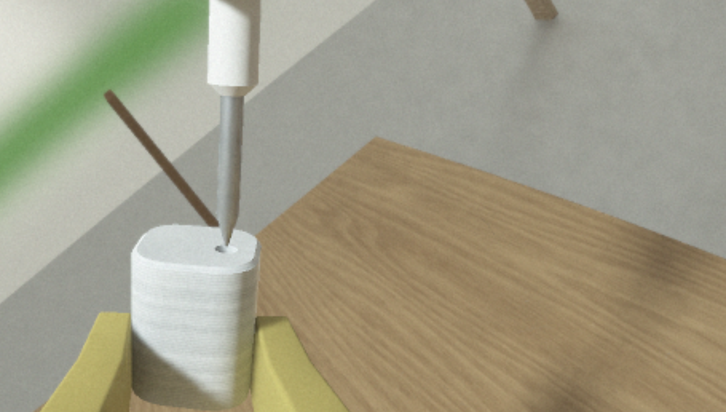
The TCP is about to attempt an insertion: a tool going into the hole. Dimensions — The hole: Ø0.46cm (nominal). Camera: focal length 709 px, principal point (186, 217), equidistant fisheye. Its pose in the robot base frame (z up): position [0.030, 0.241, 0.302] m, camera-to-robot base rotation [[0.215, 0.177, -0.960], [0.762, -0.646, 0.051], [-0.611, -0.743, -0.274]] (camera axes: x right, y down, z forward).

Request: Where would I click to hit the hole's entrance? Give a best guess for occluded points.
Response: (226, 249)
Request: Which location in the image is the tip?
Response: (226, 245)
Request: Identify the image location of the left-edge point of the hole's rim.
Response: (214, 248)
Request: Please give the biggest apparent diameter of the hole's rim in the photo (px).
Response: 23 px
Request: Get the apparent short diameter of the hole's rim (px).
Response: 8 px
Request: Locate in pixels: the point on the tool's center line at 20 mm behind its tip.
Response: (230, 138)
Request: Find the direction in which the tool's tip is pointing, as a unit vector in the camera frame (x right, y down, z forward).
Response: [-0.02, 0.95, 0.30]
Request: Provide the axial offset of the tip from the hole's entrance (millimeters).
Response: 4.1 mm
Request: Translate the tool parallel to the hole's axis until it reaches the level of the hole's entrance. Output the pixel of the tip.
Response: (225, 266)
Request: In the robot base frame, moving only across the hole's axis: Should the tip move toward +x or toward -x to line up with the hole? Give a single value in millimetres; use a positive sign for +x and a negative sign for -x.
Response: -8.7
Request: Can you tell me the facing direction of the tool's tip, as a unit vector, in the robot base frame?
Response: [-0.12, -0.62, -0.78]
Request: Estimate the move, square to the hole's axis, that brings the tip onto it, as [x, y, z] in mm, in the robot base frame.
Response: [-8.7, 2.8, -0.7]
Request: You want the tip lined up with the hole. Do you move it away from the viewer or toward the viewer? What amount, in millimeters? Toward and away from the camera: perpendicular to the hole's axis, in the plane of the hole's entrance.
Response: away, 9.1 mm
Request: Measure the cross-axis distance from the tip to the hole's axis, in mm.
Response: 9.1 mm
